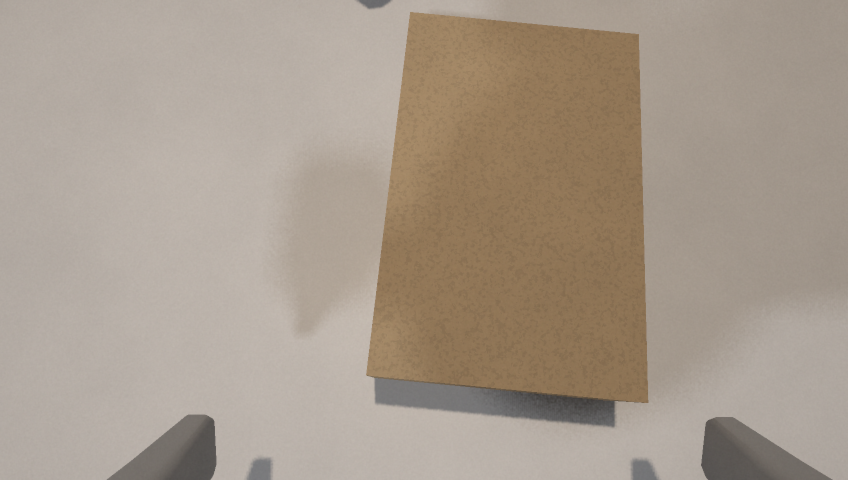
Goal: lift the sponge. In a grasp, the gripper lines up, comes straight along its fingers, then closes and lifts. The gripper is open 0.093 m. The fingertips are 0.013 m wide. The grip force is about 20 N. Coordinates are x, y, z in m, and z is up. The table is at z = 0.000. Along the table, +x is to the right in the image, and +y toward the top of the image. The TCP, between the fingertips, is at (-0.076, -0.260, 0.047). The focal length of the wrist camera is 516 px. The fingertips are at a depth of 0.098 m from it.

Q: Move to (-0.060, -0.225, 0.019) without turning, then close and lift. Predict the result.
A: It's held firmly, and lifts cleanly.

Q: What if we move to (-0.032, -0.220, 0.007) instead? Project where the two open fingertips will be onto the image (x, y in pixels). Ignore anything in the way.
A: (433, 280) and (754, 283)

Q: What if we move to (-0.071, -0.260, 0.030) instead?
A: (264, 434) and (681, 436)

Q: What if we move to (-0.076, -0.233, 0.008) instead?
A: (278, 324) and (612, 326)

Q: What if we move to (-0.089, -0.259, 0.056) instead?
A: (115, 443) and (652, 445)

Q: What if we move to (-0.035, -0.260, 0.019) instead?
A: (424, 430) and (802, 432)
